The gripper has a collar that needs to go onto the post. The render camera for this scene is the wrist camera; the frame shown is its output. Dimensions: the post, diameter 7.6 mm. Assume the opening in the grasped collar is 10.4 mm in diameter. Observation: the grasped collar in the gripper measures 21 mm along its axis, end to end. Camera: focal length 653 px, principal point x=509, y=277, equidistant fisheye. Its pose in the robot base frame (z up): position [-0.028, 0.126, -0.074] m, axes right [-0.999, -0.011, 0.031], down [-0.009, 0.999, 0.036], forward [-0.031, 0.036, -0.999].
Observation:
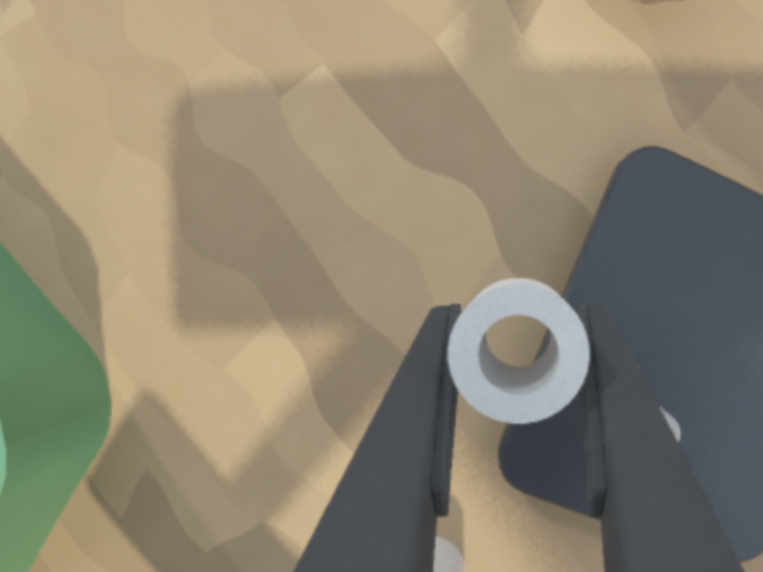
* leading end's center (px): x=518, y=334
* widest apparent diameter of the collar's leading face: 112 px
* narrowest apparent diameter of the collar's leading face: 110 px
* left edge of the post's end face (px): x=647, y=437
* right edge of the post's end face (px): x=675, y=436
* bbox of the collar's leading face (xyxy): [462, 278, 574, 389]
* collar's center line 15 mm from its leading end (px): x=518, y=347
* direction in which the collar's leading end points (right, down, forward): [0.01, -0.04, 1.00]
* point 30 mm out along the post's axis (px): x=719, y=499
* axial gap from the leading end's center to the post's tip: 2 mm
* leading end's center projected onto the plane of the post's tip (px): x=518, y=333
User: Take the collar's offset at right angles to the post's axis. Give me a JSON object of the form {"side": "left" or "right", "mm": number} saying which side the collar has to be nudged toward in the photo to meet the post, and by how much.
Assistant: {"side": "right", "mm": 25}
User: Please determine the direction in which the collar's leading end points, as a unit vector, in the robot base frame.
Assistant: [-0.04, 0.00, -1.00]
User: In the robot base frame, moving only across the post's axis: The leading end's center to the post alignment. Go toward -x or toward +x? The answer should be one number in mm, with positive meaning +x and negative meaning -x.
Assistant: -25
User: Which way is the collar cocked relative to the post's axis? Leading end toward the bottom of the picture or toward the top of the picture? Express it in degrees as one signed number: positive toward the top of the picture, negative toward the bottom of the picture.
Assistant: 0
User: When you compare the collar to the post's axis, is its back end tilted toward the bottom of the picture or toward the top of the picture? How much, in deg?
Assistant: 0°
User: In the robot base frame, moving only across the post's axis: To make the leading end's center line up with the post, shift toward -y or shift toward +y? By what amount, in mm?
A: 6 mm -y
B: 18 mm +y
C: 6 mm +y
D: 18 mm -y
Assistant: B
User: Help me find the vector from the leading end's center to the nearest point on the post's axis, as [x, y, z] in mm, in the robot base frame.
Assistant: [-24.8, 18.1, 0.0]
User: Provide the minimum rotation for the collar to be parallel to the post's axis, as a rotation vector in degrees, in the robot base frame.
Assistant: [0, -3, 0]
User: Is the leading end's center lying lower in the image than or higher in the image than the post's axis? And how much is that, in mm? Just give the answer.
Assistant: 18 mm higher
